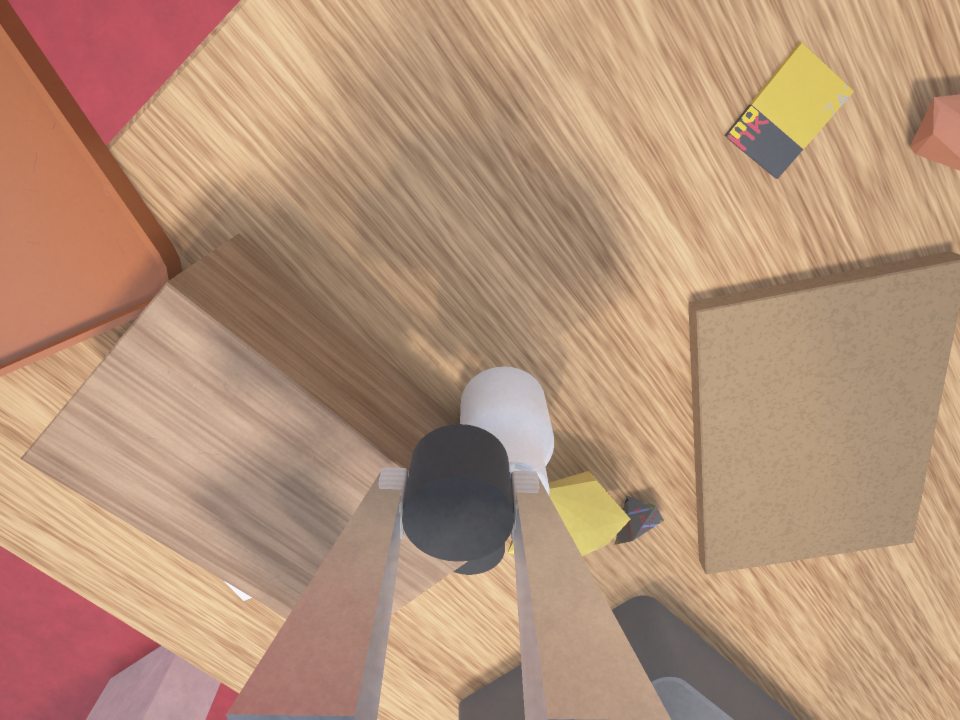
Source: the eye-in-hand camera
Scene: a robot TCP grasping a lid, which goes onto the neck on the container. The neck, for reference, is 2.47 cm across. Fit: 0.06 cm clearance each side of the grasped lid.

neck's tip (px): (511, 493)
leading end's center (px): (460, 464)
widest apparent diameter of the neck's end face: 73 px
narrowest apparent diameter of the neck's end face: 57 px
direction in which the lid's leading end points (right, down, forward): [-0.01, -0.46, 0.89]
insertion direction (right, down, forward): [-0.01, -0.46, 0.89]
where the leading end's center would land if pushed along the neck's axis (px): (460, 459)
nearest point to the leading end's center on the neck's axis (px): (511, 499)
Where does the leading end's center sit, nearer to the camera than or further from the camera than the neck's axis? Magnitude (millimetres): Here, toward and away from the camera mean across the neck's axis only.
nearer, 14.5 mm
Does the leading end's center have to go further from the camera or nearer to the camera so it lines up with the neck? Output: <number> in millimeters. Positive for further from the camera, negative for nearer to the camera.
+14.5
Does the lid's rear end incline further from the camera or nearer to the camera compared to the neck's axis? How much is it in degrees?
0°
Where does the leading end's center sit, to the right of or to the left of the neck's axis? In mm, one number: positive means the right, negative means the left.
-15.8
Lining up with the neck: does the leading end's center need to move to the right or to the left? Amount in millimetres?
right, 15.8 mm
